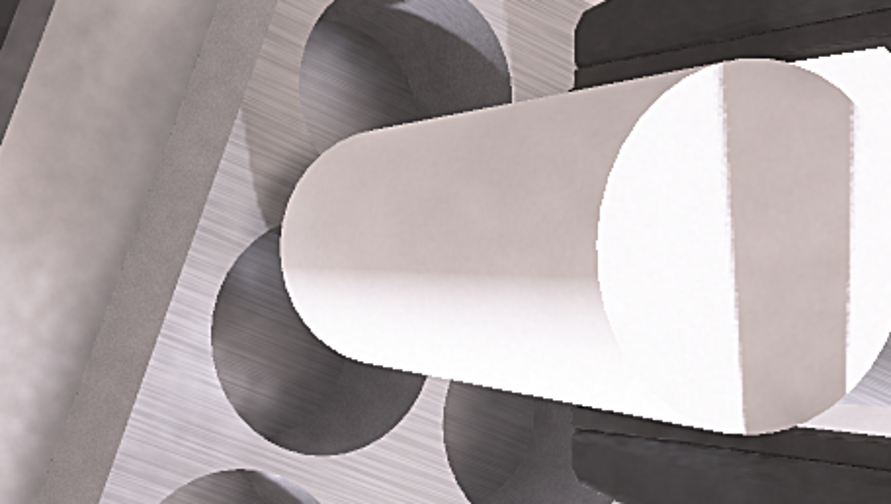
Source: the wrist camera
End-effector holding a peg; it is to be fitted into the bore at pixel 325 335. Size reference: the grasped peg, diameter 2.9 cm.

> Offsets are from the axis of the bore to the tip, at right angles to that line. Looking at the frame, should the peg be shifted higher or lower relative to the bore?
Lower
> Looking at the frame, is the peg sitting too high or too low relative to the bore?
Too high
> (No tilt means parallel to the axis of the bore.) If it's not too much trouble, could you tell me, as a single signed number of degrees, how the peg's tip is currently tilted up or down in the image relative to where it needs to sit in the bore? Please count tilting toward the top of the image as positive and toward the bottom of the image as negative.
+3°
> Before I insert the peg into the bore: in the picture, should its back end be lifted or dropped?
Lifted
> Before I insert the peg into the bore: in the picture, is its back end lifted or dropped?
Dropped
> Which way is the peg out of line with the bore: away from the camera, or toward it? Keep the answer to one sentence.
It is out of line away from the camera.
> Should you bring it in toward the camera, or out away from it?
In toward the camera
